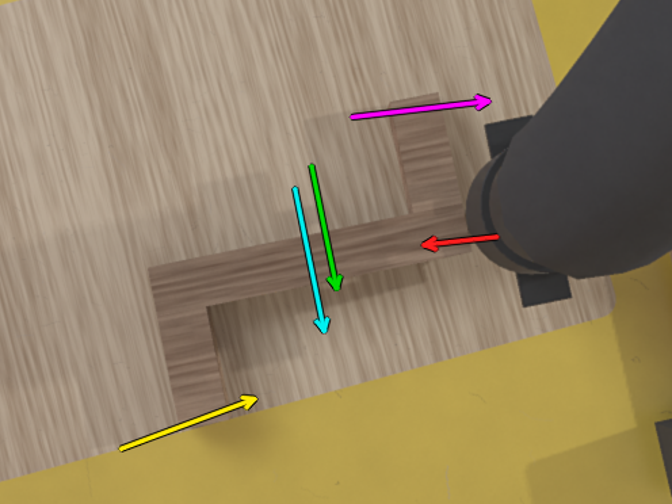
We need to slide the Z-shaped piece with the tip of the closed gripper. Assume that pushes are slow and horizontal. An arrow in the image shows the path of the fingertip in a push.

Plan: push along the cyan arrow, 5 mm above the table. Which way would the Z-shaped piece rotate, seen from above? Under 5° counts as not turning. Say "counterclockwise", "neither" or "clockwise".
neither

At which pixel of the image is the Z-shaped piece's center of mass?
(309, 260)

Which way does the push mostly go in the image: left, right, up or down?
down

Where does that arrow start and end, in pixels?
From (295, 188) to (324, 330)
